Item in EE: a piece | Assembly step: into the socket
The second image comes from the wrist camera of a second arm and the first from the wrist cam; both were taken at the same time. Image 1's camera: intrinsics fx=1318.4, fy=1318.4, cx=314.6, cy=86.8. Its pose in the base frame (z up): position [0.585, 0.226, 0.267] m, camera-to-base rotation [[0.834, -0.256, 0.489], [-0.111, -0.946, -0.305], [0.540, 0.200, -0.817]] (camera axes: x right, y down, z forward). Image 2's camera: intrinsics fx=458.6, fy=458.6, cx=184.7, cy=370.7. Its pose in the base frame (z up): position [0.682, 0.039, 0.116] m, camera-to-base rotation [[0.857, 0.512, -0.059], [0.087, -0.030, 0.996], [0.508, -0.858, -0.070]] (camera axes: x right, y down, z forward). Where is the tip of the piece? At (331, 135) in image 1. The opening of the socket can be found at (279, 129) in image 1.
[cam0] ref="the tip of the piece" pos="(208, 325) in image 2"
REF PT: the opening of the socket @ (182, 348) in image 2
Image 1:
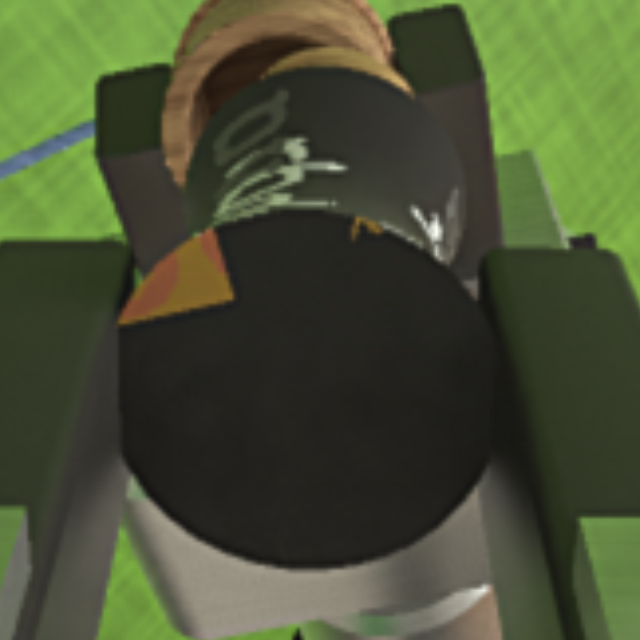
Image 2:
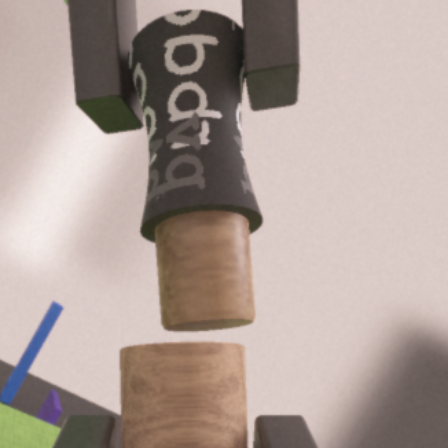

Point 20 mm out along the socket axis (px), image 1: (275, 171)
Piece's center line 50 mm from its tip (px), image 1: (315, 282)
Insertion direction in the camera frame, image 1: [0.00, -0.24, 0.97]
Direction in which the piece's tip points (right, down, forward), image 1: [0.04, -0.26, 0.96]
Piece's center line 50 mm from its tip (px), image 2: (195, 144)
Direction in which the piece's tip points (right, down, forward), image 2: [0.07, 1.00, -0.03]
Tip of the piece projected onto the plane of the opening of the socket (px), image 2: (209, 347)
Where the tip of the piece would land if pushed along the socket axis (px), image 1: (331, 124)
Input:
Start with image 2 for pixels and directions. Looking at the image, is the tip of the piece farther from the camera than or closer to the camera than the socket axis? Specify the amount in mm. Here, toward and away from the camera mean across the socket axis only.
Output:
Closer, 0.5 mm
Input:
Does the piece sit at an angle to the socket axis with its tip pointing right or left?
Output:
Right
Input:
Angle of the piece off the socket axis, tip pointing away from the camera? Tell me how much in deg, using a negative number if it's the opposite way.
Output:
1
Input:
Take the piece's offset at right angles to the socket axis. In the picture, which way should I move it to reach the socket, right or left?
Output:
left
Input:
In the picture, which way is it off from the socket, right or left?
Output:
right
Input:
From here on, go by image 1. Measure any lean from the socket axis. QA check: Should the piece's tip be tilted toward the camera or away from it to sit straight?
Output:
The tip should be tilted 2° away from the camera.
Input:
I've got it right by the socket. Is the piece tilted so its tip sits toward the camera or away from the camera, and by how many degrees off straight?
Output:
Tip toward the camera, 2°
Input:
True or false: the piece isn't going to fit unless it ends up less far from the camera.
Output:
False
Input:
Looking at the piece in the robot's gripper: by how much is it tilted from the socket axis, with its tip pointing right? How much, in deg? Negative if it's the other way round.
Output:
2
